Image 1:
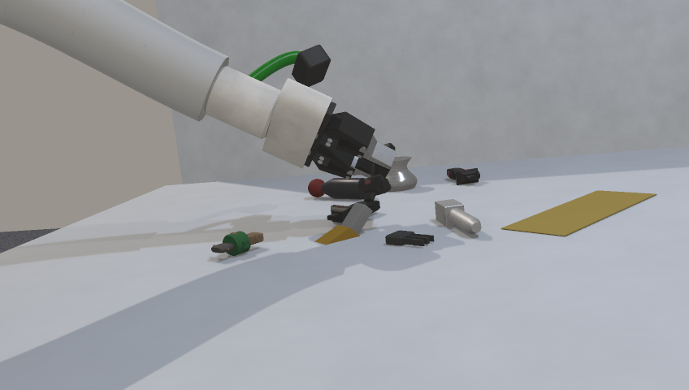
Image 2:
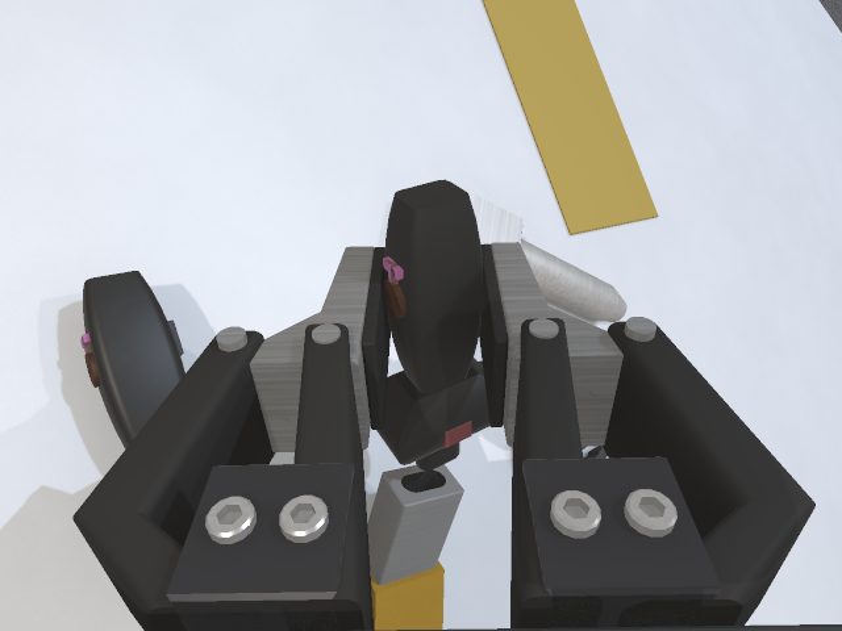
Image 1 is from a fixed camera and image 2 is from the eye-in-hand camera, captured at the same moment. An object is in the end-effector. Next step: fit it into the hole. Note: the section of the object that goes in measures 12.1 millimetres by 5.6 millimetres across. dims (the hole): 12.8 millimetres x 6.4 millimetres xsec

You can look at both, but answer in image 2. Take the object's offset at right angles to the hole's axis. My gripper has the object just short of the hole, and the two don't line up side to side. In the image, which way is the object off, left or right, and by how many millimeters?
Right, 1.4 mm
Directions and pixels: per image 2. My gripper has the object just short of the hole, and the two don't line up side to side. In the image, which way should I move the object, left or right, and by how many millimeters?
Left, 1.4 mm
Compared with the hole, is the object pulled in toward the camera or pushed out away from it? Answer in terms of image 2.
Pushed out
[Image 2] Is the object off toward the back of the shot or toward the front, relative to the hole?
Toward the back
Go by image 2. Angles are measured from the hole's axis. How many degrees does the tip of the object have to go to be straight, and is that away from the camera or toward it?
13°, toward the camera
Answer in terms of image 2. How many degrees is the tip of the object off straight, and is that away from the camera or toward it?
13°, away from the camera
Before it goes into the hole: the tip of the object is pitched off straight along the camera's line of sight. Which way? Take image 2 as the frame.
Away from the lens
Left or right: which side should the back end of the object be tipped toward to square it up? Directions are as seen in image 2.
Right
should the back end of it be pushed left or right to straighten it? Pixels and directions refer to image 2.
right
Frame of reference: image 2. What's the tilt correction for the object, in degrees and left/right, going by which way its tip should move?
13° left
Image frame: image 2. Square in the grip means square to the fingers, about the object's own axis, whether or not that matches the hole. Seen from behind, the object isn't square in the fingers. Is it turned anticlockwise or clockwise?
anticlockwise
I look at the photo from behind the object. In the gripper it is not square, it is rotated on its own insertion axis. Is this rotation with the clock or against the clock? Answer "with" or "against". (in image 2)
against
